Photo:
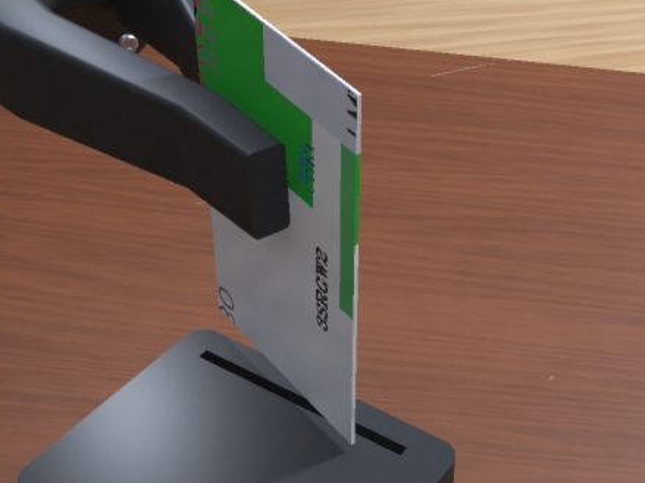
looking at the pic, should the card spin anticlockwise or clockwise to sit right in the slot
anticlockwise

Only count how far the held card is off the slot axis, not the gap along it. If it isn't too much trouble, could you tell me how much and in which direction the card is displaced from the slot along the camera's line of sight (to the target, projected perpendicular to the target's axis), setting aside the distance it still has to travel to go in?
7 mm away from the camera

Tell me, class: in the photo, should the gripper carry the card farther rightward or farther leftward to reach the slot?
It should carry it farther rightward.

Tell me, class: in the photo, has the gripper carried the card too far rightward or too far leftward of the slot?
It has carried it too far leftward.

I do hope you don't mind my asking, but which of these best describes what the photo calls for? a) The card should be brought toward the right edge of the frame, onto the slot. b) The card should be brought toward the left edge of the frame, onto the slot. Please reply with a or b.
a
